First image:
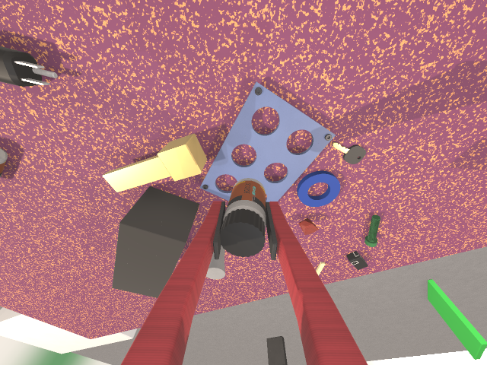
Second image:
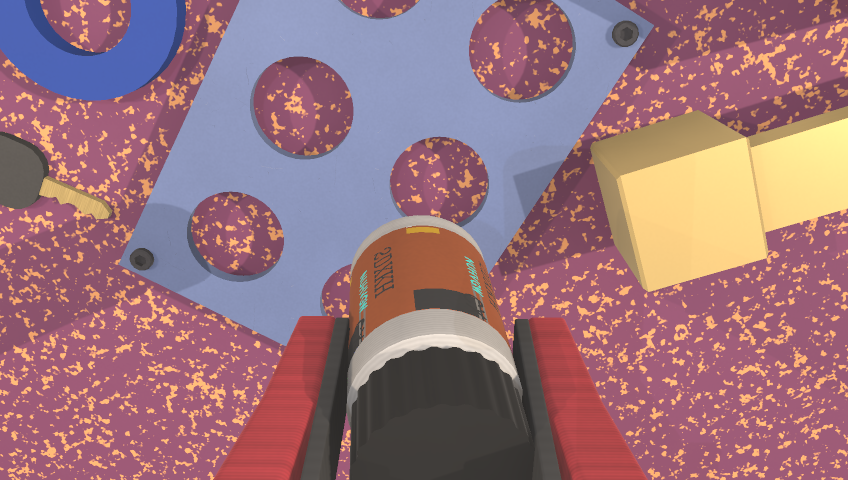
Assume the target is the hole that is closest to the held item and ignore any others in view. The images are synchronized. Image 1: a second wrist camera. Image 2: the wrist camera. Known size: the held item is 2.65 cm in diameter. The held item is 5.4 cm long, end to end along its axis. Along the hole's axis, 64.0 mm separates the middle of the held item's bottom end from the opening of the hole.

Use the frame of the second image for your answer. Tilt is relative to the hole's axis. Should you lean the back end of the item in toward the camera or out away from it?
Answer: toward
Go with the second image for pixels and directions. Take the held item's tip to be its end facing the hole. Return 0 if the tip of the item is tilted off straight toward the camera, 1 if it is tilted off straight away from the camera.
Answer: 0
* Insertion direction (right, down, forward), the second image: [0.00, -0.36, 0.93]
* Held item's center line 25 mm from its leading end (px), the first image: (246,209)
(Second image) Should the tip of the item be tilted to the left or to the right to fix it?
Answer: The tip should be tilted to the right.
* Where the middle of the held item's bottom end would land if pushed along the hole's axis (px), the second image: (420,178)
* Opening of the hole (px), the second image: (439,185)
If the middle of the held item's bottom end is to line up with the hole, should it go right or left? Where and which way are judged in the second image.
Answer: Right
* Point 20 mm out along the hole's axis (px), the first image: (243,164)
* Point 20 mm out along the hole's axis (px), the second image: (440,208)
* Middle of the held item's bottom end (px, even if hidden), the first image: (249,191)
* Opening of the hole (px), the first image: (244,156)
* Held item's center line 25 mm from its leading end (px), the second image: (427,345)
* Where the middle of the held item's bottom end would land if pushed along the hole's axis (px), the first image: (248,158)
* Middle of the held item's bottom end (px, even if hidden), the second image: (417,270)
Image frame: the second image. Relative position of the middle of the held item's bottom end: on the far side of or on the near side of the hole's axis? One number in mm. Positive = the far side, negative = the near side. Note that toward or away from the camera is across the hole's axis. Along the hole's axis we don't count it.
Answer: -2
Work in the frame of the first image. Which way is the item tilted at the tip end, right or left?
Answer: Right
